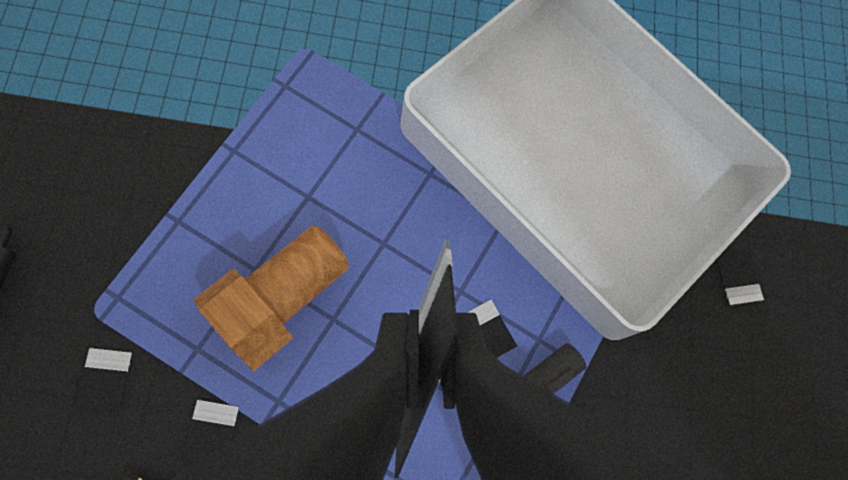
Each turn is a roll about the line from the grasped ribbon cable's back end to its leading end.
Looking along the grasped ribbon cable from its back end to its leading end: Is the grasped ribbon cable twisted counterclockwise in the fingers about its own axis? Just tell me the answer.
No

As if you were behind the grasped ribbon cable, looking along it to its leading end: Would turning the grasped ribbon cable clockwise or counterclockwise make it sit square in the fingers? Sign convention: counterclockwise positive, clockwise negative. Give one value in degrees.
19

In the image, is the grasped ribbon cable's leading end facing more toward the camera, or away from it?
Away

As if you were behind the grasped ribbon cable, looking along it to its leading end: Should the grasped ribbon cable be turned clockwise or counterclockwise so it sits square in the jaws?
Counterclockwise

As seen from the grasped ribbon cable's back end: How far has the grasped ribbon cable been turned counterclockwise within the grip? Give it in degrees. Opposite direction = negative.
-19
